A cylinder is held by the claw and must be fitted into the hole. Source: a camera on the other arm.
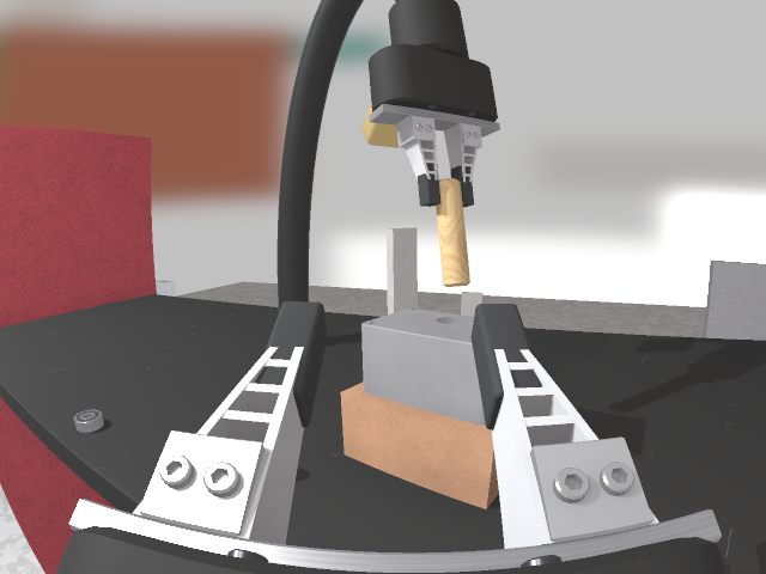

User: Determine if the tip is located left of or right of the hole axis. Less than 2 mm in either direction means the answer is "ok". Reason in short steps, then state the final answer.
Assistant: Tip at [456, 286], hole at [450, 320]
Gap along the axis ≈ 22.7 mm
Pushed straight in, it lands at [456, 318]
Its miss has a component of 6.2 px right
Scale that way ≈ 1.44 px/mm
Offset = 6.2 / 1.44 = 4.3 mm
=> right

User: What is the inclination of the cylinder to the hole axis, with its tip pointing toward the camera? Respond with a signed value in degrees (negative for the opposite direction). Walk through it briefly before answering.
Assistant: If it were straight, the cylinder would be seen about 81° from end-on
It's seen about 90° from end-on
Its back end leans 90 - 81 = 9° away from the camera, so its tip points toward the camera
=> 9

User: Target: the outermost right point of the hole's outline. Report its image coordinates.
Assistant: [464, 320]

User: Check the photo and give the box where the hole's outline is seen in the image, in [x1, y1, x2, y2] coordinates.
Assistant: [435, 317, 464, 323]

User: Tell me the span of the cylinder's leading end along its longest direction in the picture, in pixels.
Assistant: 21 px

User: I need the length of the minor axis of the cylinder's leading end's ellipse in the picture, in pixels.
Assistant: 0 px

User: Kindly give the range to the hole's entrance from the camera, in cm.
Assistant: 28.5 cm

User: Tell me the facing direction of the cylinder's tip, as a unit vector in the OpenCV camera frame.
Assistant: [0.08, 1.00, -0.01]
